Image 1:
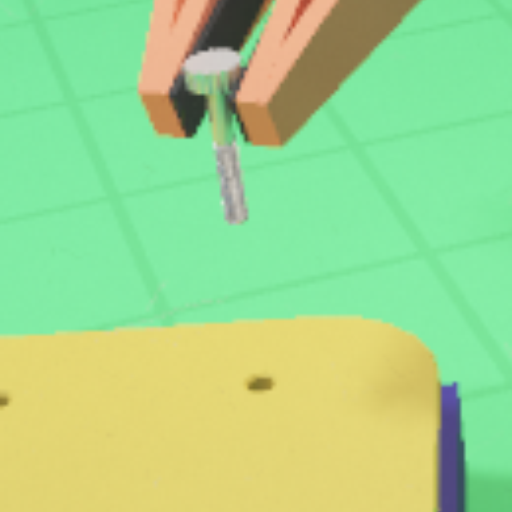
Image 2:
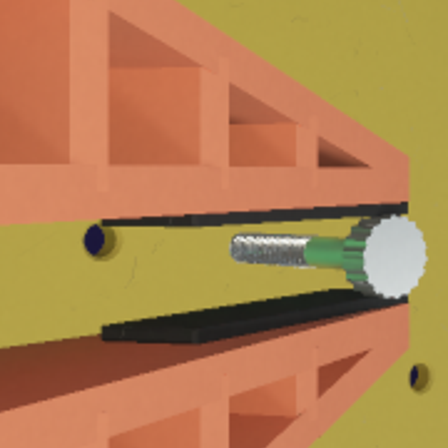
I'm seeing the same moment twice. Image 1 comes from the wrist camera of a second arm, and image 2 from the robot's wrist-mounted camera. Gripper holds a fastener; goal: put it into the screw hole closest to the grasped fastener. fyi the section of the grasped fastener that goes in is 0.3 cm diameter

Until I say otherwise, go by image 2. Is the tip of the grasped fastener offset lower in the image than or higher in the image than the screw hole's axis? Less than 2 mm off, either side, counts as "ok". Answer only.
ok
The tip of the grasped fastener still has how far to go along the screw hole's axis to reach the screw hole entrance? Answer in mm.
24 mm
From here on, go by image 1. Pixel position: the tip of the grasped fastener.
[236, 219]
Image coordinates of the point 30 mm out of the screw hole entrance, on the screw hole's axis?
[230, 177]
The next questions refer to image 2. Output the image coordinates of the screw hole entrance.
[102, 240]
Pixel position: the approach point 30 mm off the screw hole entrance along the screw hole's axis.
[280, 249]
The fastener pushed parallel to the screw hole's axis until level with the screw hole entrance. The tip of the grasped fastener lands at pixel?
[102, 240]
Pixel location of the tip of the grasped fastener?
[241, 247]
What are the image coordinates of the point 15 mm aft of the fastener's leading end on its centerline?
[345, 253]
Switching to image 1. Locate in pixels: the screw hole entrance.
[260, 382]
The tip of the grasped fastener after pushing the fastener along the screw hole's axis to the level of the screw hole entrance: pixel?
[260, 382]
